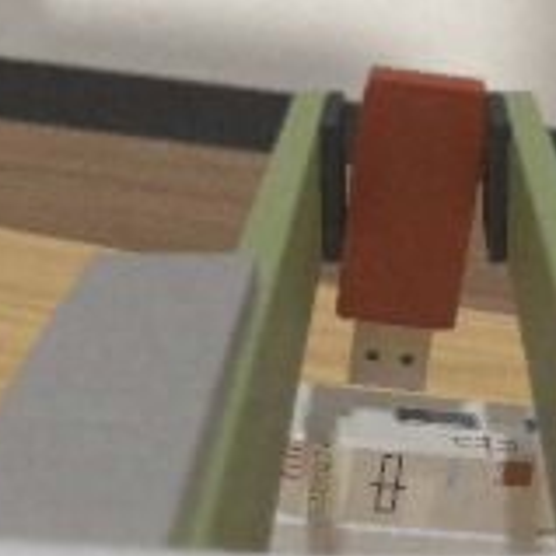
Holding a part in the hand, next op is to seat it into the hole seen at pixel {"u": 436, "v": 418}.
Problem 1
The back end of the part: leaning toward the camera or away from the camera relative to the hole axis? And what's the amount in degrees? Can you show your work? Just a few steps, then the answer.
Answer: If it were straight, the part would be seen about 66° from end-on
It's seen about 59° from end-on
Its back end leans 66 - 59 = 7° toward the camera, so its leading end points away from the camera
So: toward, 7 degrees
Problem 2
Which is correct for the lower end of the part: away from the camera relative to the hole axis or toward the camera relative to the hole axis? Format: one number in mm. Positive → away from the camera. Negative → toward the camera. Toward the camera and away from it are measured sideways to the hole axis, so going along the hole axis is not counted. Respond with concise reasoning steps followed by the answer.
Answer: Leading end at (385, 381), hole at (436, 418)
Gap along the axis ≈ 5.3 mm
Pushed straight in, it lands at (380, 411)
Its miss has a component of 2.6 px toward the camera
Scale that way ≈ 2.66 px/mm
Offset = 2.6 / 2.66 = 1.0 mm
So: -1.0
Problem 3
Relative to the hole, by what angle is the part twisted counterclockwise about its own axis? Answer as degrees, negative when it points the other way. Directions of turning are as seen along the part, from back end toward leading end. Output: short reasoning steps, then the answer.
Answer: Across its leading end, its midline runs from (347, 376) to (423, 385)
Matched to the hole, that would run from (347, 378) to (423, 384)
So it's rolled about 5° clockwise
So: -5
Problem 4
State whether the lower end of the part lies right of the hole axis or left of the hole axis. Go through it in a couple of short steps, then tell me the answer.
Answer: Leading end at (385, 381), hole at (436, 418)
Gap along the axis ≈ 5.3 mm
Pushed straight in, it lands at (380, 411)
Its miss has a component of 55.8 px left
Scale that way ≈ 6.33 px/mm
Offset = 55.8 / 6.33 = 8.8 mm
So: left
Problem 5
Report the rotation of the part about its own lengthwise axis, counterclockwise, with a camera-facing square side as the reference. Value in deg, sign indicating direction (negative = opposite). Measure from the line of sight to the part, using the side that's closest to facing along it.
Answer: 2
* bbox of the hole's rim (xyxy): [395, 407, 477, 429]
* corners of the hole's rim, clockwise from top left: (395, 407), (473, 414), (477, 429), (398, 421)
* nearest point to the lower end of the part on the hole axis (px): (441, 388)
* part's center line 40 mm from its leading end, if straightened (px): (424, 132)
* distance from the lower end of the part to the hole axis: 8.9 mm
